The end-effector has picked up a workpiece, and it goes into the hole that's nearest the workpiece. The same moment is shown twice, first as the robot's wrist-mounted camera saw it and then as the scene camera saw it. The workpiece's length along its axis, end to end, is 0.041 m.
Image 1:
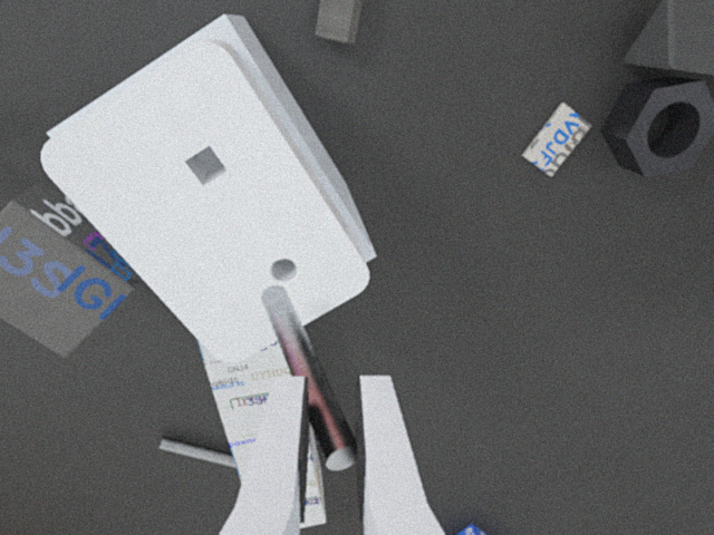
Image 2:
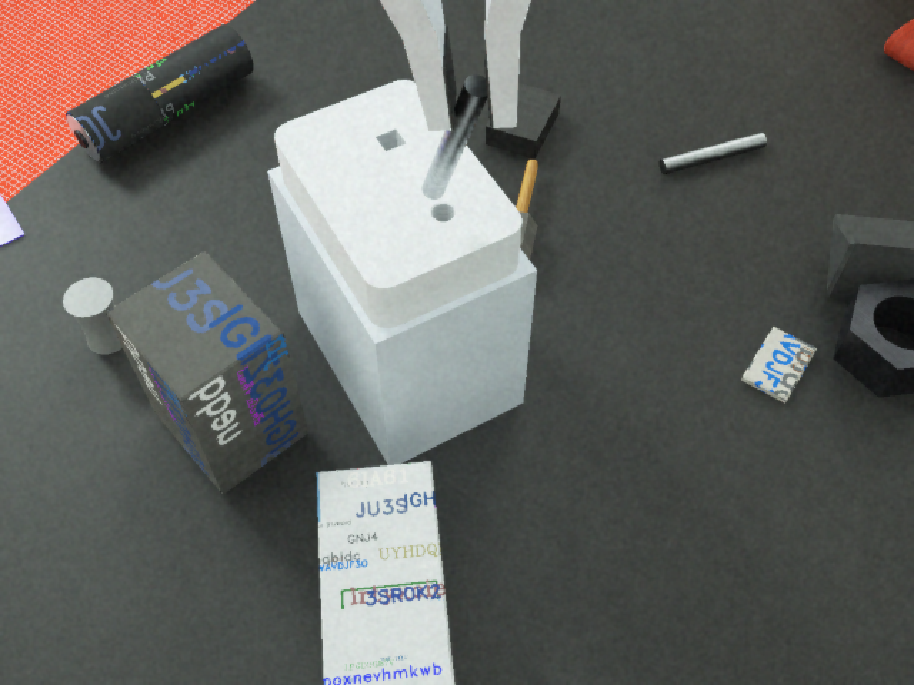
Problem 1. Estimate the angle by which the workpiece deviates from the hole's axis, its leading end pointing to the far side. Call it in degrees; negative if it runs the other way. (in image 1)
-10
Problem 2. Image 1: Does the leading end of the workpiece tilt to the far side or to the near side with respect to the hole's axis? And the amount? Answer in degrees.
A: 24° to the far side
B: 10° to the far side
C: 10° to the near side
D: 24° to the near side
C
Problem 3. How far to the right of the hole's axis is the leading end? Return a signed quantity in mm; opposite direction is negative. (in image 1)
-2.3
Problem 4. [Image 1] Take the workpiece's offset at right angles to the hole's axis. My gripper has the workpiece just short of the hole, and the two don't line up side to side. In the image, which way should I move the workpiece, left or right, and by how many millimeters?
Right, 2.3 mm
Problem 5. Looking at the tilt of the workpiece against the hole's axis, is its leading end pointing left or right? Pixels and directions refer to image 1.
left
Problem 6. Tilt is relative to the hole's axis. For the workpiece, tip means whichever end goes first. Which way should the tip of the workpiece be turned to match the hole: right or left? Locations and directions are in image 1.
Right
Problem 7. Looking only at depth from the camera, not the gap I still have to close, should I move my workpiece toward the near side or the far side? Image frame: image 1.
Toward the near side.
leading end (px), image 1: (274, 295)
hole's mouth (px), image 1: (284, 271)
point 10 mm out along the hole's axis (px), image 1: (285, 291)
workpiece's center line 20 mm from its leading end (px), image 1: (302, 361)
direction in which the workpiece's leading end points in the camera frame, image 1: [-0.38, -0.56, 0.74]
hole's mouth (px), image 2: (443, 211)
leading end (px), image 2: (432, 189)
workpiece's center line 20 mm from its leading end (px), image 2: (452, 143)
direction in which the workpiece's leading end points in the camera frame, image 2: [-0.24, 0.38, 0.89]
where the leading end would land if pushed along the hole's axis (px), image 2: (433, 215)
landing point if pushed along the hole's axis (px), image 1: (274, 276)
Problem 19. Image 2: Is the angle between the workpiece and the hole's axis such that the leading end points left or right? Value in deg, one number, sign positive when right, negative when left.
-14
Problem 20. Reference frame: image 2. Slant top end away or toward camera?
away
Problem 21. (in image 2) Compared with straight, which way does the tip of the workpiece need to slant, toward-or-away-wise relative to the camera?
Toward the camera
